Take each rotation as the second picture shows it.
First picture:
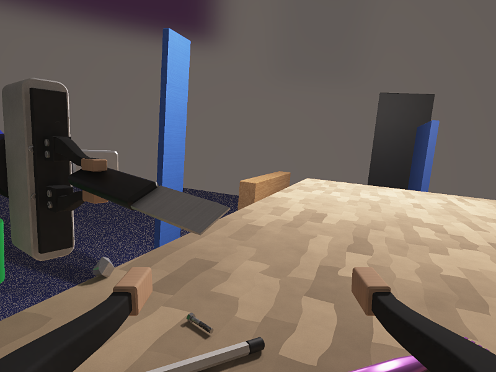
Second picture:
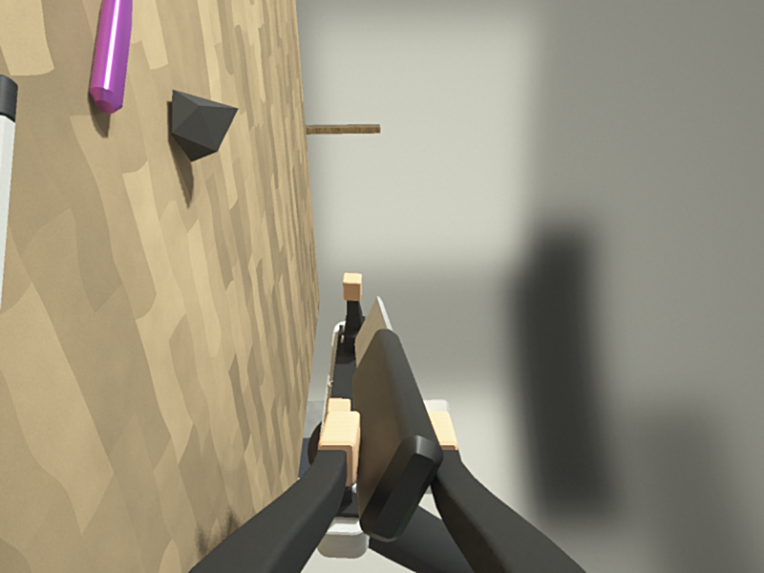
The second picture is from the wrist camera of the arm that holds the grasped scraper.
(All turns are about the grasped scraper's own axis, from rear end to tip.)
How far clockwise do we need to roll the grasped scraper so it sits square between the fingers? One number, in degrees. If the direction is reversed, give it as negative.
-27.1
